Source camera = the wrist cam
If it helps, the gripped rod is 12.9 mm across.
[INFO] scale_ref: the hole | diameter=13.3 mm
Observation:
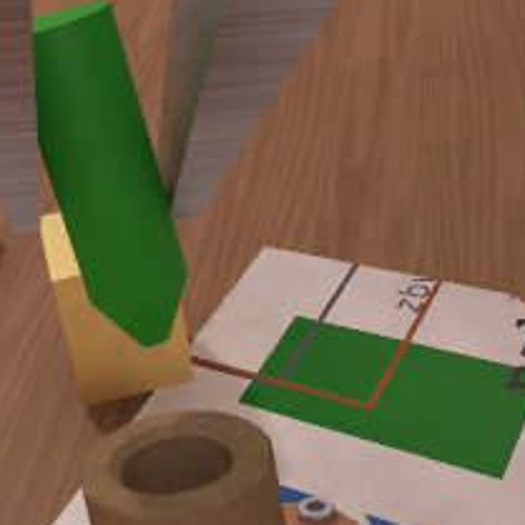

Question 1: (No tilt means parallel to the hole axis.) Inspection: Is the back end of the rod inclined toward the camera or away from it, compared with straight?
The back end is inclined 2.0° toward the camera.
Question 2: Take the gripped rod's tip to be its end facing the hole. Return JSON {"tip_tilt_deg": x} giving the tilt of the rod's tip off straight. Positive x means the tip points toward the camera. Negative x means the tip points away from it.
{"tip_tilt_deg": -2.0}
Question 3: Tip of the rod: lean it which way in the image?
Left
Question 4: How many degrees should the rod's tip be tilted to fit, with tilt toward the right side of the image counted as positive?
-5.2°
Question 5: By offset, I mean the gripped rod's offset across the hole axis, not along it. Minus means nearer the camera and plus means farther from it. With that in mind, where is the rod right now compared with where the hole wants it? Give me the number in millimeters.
+14.1 mm
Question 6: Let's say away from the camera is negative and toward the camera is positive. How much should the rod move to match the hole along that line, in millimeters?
+14.1 mm
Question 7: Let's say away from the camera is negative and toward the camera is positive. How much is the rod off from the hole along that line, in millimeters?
-14.1 mm
